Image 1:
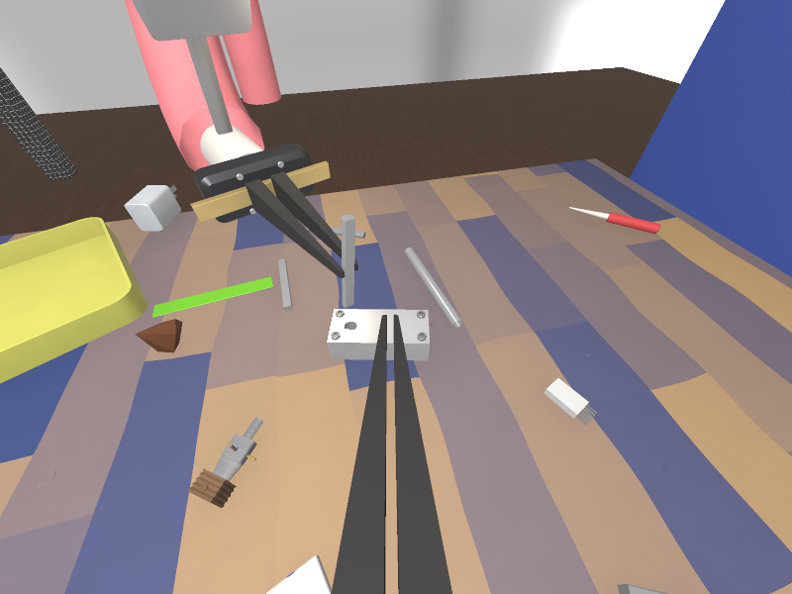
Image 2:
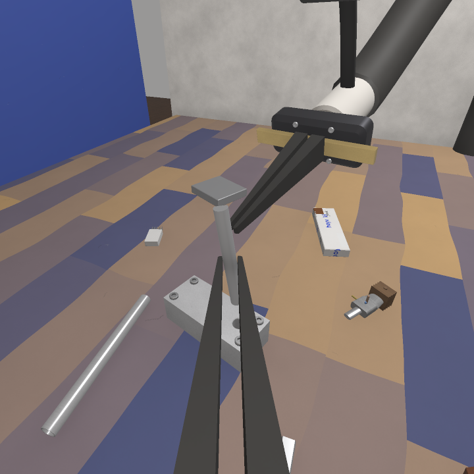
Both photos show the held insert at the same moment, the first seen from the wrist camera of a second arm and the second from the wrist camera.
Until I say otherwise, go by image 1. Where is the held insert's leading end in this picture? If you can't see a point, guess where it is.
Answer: (348, 304)
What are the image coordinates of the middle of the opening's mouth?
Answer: (350, 325)
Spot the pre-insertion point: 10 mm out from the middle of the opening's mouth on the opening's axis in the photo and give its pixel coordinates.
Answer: (348, 317)
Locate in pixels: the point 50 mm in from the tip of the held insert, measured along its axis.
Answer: (348, 243)
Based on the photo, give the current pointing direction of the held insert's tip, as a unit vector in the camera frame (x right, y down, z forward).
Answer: [-0.11, 0.73, 0.68]
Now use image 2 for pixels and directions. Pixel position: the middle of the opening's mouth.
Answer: (239, 323)
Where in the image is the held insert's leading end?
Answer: (237, 300)
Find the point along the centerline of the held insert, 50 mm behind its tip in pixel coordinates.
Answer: (225, 235)
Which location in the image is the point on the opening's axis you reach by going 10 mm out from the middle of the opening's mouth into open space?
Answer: (239, 313)
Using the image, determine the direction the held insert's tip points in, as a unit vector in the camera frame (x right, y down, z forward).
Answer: [0.13, 0.83, 0.55]
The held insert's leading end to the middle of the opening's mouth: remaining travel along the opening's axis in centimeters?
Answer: 2.22 cm
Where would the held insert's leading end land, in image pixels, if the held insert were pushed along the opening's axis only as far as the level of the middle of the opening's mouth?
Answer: (236, 324)
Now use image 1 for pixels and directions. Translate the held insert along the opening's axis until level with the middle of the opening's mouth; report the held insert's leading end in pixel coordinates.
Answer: (351, 324)
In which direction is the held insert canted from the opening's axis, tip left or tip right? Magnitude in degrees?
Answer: left, 7.6 deg
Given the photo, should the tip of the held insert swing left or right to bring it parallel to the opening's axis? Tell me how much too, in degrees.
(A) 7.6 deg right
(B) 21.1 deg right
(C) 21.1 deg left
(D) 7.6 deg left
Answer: A
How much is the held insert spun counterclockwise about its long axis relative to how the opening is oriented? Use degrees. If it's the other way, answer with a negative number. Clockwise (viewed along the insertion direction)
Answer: 40.2
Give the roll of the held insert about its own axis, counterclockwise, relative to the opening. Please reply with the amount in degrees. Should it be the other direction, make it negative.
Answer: 40.2
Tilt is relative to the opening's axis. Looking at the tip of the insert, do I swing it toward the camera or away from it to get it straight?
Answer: Away
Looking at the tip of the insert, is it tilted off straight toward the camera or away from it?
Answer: Toward
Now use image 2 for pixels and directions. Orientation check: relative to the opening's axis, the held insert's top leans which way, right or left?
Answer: left
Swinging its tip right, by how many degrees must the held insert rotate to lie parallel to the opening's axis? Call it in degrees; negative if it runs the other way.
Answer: -7.6
